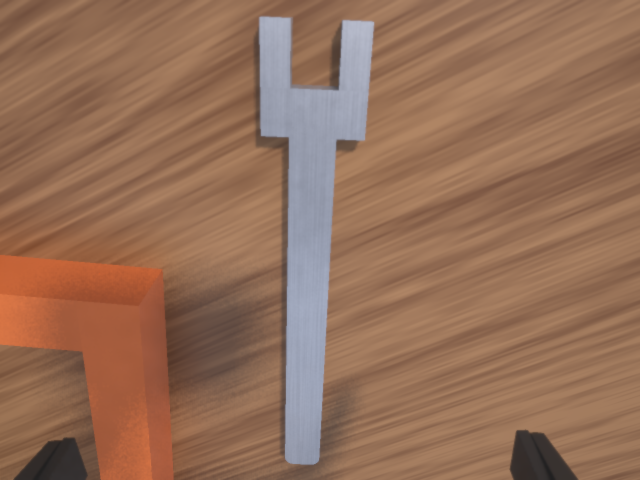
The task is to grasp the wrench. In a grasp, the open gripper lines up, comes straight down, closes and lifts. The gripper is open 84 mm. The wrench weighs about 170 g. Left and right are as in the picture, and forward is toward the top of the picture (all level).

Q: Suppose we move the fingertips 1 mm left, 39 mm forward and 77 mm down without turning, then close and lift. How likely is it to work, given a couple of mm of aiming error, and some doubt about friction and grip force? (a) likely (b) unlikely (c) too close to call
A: c
